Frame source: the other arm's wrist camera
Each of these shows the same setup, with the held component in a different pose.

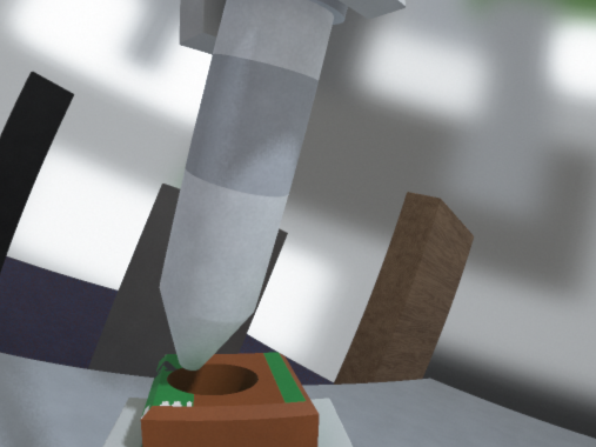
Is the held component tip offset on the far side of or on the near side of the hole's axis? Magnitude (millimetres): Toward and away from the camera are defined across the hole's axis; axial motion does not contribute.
Near side, 4.1 mm
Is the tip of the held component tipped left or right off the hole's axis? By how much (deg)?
Left, 13.0°
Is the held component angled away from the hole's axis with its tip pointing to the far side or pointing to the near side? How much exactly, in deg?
Far side, 17.6°
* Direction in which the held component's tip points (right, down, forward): [-0.24, 0.96, 0.16]

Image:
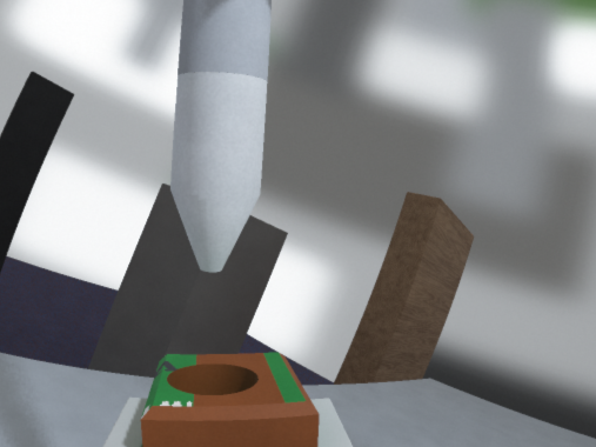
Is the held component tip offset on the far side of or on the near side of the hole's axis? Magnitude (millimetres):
Far side, 2.2 mm
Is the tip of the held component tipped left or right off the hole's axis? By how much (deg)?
Left, 3.5°
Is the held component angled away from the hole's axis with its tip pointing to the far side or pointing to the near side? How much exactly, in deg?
Far side, 9.7°
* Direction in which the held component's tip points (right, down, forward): [-0.06, 1.00, 0.04]

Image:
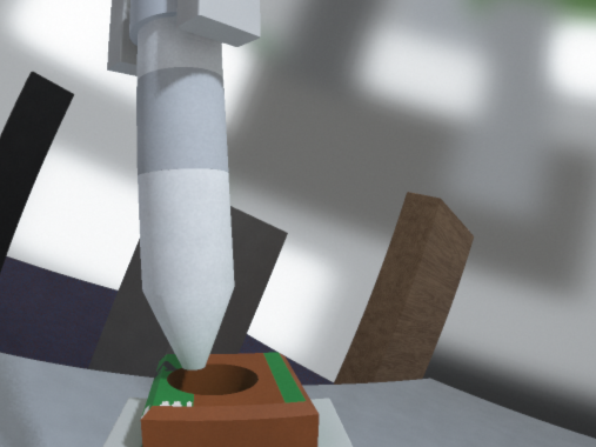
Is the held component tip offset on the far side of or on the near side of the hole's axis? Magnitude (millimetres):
Near side, 3.6 mm
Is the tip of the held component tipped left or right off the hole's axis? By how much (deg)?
Right, 2.5°
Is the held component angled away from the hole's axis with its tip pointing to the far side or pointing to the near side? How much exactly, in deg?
Near side, 1.7°
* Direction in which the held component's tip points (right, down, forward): [0.05, 0.99, -0.15]

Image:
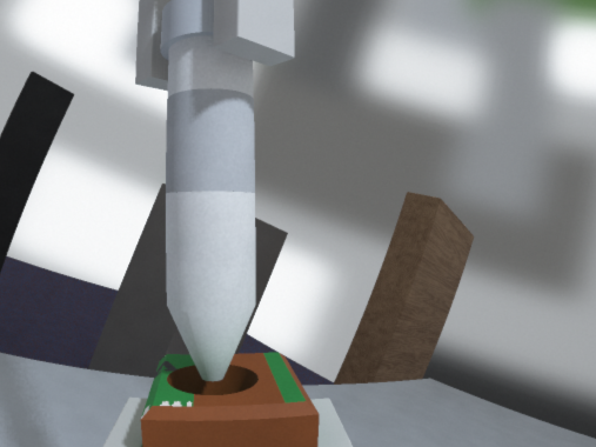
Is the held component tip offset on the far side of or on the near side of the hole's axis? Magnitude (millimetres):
0.0 mm
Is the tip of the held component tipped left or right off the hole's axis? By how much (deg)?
0.0°
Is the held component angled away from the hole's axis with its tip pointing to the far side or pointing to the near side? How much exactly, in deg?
0.0°
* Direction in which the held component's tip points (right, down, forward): [0.01, 0.99, -0.13]

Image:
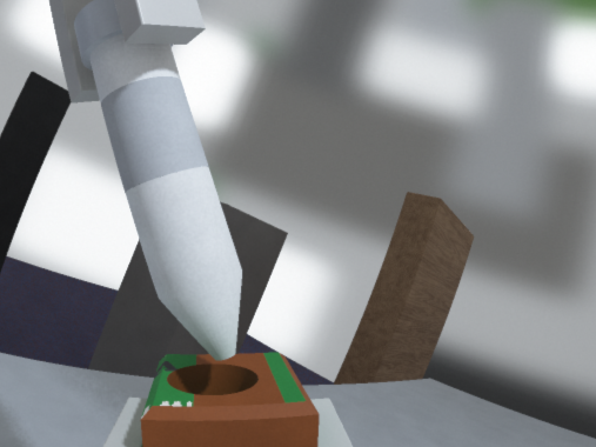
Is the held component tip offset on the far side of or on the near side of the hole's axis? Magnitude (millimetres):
Far side, 1.1 mm
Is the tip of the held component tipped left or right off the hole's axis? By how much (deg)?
Right, 17.5°
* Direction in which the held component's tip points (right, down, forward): [0.31, 0.94, -0.11]

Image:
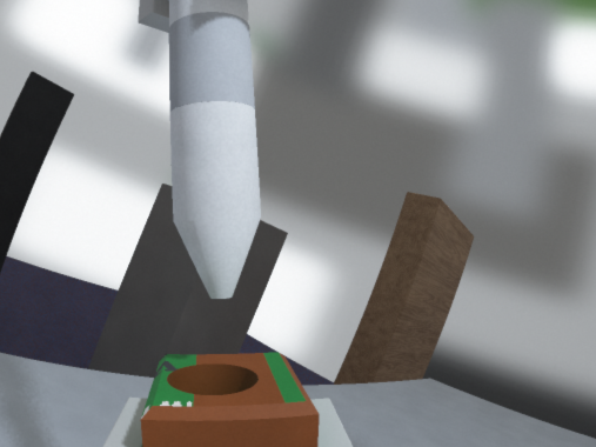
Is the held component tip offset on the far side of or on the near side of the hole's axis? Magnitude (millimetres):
Far side, 1.8 mm
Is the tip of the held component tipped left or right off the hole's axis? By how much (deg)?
Right, 2.4°
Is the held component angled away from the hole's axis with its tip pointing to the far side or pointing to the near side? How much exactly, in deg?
Near side, 0.7°
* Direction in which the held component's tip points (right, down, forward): [0.05, 0.99, -0.14]

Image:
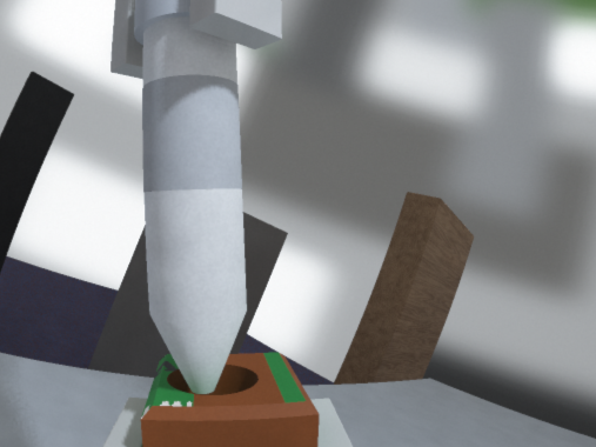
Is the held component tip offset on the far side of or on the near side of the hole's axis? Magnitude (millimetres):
Near side, 8.3 mm
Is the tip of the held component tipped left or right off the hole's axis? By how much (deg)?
Right, 1.9°
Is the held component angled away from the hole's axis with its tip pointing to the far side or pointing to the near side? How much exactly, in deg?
Far side, 1.8°
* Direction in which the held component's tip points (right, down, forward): [0.04, 0.99, -0.09]

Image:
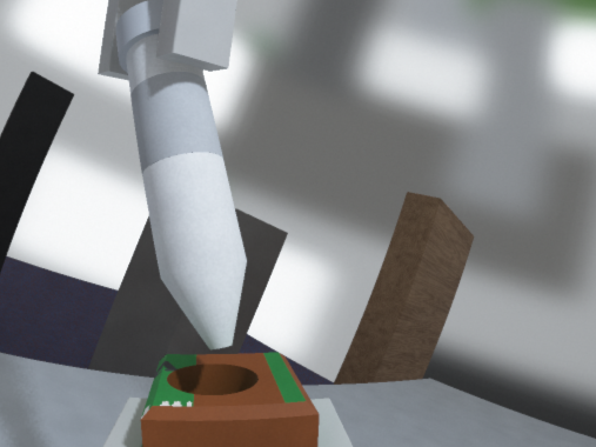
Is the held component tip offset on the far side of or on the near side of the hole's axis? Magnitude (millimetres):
Near side, 2.5 mm
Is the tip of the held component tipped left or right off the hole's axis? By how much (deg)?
Right, 11.7°
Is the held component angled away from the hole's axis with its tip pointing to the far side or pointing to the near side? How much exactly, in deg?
Near side, 12.6°
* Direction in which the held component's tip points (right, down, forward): [0.22, 0.92, -0.32]
